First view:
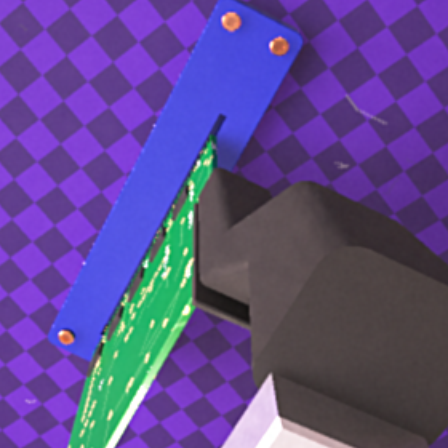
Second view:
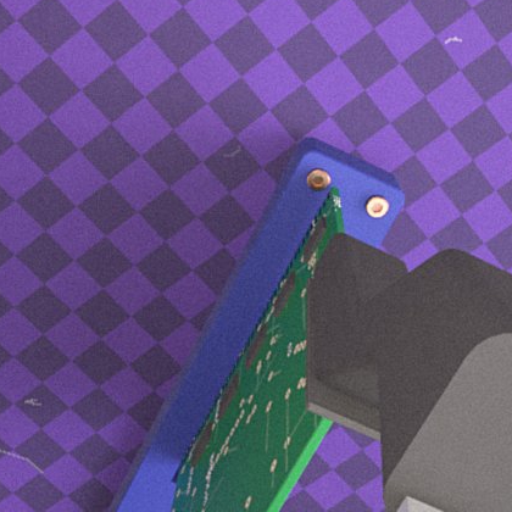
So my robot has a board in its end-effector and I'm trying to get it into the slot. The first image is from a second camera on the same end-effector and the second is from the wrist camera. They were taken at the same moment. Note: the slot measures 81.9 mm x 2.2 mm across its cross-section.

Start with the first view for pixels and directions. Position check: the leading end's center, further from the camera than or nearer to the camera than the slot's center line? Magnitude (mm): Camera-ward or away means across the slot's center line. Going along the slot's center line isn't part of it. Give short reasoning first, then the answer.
The first view: leading end at [151, 250], slot at [159, 232]
The second view: leading end at [255, 333], slot at [245, 353]
Let g be the gap along the axis, d the offset away from the first view's camera, and s the offset to the right in the first view
s ≈ -0.9 mm
In the first view it looks 5.7 mm out along the axis: 0.46 g + 0.89 d = 5.7
In the second view it looks -4.5 mm out along the axis: 0.54 g - 0.82 d - 0.17 s = -4.5
Solving: g = 0.6 mm, d = 6.1 mm
Answer: 6.1 mm further
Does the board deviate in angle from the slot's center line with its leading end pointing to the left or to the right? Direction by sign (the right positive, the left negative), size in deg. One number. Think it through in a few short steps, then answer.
Leading end at [151, 250]
50 mm back along its center line: [131, 361]
If it were straight, that would be at [121, 358]
The difference has a component of 10.7 px to the right
At about 4.51 px/mm, that's 10.7 / 4.51 = 2.4 mm
Its rear end leans asin(2.4 / 50) = 3° that way, so its leading end points to the left
Answer: -3
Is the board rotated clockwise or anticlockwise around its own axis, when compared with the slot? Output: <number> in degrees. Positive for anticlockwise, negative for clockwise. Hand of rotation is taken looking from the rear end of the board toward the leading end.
0
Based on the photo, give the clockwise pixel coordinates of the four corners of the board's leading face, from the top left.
[208, 139], [213, 141], [100, 349], [96, 347]
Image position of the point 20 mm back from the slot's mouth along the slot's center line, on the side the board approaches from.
[150, 266]
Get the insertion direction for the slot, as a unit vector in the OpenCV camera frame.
[0.07, -0.27, 0.96]
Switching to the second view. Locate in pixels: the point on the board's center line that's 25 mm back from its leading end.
[248, 398]
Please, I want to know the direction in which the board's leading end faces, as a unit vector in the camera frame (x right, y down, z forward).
[-0.01, -0.32, 0.95]
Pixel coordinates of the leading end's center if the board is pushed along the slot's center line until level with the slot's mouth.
[255, 332]
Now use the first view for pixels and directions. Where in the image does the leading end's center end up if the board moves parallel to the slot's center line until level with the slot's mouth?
[151, 249]
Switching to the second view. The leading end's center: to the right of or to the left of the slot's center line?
right
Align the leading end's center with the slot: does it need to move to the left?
yes
